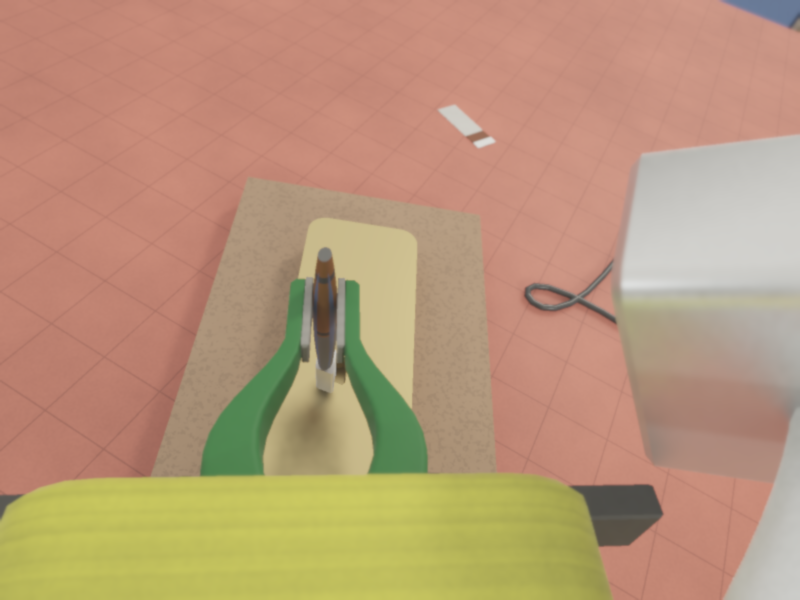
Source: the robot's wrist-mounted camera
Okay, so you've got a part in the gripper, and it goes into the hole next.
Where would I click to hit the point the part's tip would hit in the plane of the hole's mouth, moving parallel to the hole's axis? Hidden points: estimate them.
(325, 383)
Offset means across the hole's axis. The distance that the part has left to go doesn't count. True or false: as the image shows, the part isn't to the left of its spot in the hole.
False
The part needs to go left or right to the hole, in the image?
Right
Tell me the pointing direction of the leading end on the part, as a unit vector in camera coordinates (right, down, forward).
[-0.09, 0.67, 0.74]
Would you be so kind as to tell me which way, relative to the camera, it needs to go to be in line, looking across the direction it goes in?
Away from the camera
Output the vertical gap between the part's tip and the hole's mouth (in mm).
1
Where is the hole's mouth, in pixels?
(336, 369)
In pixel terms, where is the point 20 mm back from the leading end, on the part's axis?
(325, 336)
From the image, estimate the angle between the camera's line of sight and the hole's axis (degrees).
30
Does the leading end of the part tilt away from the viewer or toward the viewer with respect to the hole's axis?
Toward
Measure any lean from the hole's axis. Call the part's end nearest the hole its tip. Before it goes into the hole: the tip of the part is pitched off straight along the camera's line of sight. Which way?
Toward the lens
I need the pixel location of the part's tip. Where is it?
(325, 381)
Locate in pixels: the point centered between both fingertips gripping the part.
(325, 285)
